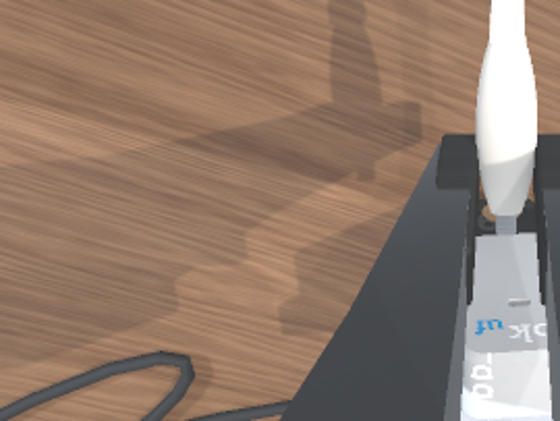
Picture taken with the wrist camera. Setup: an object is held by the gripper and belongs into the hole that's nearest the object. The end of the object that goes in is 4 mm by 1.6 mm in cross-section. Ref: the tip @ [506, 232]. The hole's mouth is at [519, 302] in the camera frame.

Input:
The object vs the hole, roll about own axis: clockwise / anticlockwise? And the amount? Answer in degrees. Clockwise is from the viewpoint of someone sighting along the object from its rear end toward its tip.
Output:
Can't tell exactly from this view: somewhere between 12° clockwise and 27° anticlockwise. I'd look again from closer, or from another side.
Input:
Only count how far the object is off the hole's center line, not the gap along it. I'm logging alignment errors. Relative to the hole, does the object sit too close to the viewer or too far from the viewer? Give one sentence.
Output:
It sits too far from the viewer.
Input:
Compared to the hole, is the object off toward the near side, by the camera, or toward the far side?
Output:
Toward the far side, 2 mm.
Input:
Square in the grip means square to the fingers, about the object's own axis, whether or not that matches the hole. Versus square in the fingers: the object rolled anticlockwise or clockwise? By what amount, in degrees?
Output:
Can't tell exactly from this view: probably between 27° clockwise and 12° anticlockwise. A closer look or another angle would help.
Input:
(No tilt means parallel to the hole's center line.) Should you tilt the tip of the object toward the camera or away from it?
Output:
toward
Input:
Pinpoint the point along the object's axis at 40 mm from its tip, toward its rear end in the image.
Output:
[507, 41]
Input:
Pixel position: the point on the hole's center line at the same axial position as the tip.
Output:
[519, 239]
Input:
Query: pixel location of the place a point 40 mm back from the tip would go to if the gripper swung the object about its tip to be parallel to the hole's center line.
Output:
[506, 38]
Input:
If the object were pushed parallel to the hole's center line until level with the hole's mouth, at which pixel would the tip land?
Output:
[505, 295]
